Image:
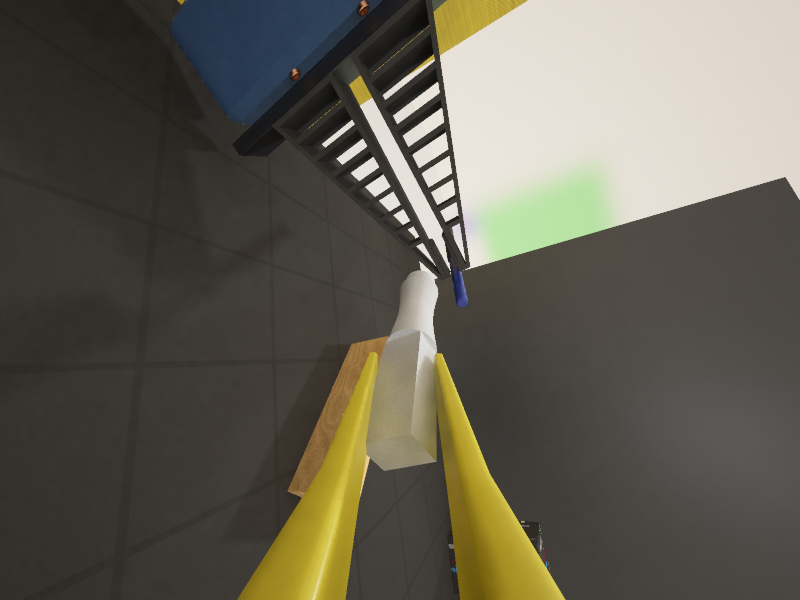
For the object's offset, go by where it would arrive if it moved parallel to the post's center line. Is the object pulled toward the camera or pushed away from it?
pulled
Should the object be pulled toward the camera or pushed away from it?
pushed
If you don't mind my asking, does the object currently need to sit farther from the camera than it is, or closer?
farther
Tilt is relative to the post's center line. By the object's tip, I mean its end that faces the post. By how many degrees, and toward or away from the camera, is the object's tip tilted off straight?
4.0 degrees, away from the camera.
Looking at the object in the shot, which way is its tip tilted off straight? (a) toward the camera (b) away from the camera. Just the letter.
b
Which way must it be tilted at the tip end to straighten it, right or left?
left
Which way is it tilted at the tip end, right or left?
right
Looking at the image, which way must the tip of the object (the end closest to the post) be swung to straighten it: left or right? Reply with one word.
left
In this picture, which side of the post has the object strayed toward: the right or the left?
It has strayed toward the left.
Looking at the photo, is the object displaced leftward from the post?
Yes
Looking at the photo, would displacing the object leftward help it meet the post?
No
